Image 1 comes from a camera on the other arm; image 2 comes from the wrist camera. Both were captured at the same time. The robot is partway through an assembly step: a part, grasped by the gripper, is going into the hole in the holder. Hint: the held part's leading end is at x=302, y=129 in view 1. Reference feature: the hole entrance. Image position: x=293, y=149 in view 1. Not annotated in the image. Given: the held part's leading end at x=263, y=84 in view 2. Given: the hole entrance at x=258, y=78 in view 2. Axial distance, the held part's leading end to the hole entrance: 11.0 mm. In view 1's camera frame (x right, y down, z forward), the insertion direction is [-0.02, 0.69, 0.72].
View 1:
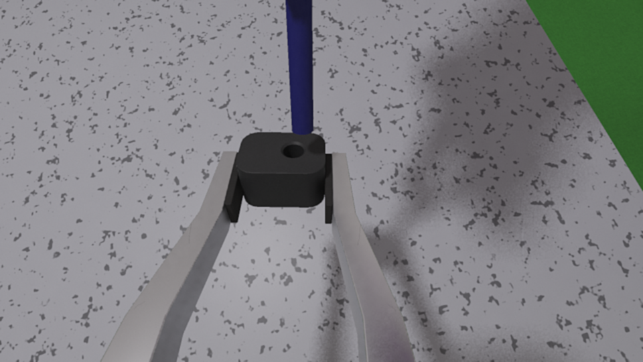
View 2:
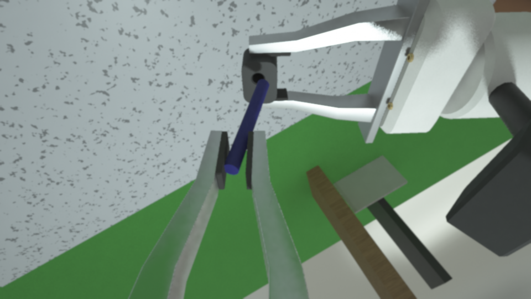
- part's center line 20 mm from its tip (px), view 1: x=300, y=64
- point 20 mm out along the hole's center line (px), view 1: x=290, y=98
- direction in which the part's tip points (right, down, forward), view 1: [-0.01, 0.83, 0.56]
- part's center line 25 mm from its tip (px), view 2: x=252, y=113
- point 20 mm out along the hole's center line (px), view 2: x=257, y=99
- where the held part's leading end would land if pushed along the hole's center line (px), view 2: x=263, y=73
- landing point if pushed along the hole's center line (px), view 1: x=303, y=156
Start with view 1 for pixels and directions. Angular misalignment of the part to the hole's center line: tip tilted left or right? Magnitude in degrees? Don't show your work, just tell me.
0.6° left
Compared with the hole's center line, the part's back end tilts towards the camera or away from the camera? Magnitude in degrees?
12.0° away
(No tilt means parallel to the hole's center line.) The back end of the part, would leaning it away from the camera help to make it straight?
No
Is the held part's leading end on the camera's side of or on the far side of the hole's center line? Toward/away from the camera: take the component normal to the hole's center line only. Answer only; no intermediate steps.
camera's side
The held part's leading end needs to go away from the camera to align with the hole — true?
yes
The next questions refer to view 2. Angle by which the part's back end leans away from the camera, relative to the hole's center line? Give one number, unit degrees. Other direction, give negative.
1.1
